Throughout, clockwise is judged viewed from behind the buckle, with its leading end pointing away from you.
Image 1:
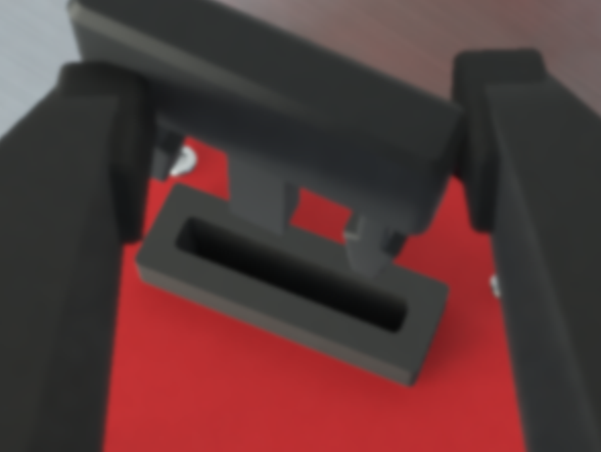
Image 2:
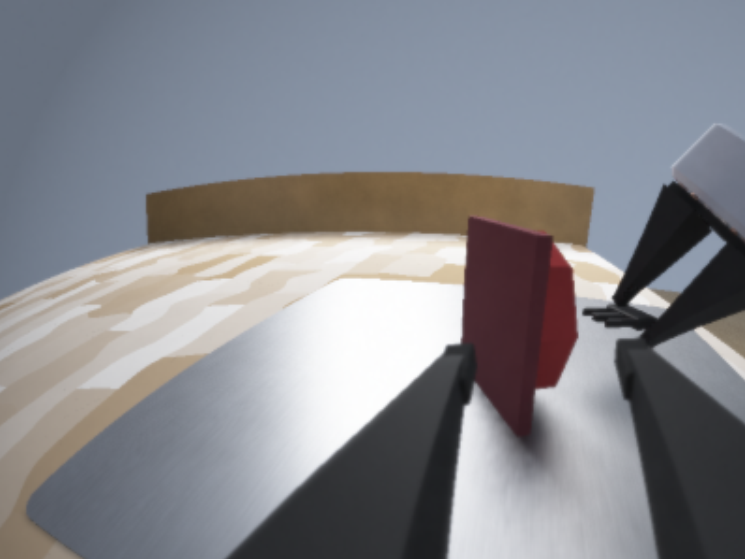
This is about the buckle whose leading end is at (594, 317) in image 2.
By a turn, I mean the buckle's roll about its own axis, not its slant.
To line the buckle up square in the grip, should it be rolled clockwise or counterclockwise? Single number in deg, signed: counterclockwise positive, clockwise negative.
27.2

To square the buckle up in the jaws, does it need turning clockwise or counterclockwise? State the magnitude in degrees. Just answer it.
Counterclockwise, 27.2°
